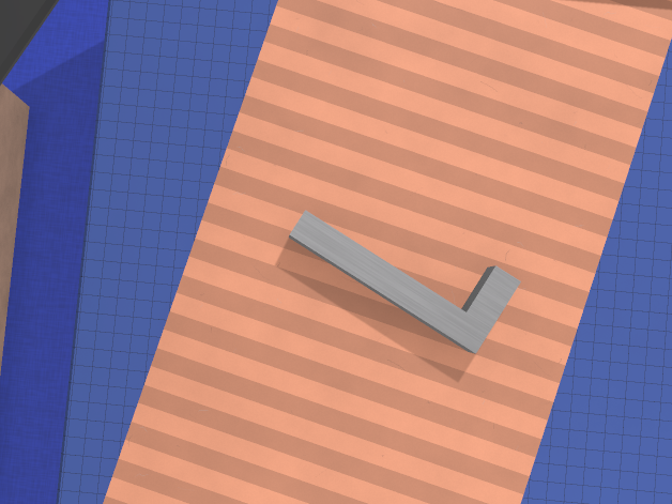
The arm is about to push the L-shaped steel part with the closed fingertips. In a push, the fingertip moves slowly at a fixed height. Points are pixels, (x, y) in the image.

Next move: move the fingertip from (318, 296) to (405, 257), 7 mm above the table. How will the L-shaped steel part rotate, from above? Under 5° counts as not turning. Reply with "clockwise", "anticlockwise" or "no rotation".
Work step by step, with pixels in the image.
In the image, it goes mostly right.
The center of mass is at (408, 285).
The push's line passes above the center of mass.
Pushing right, above the center of mass, turns it clockwise.
Answer: clockwise
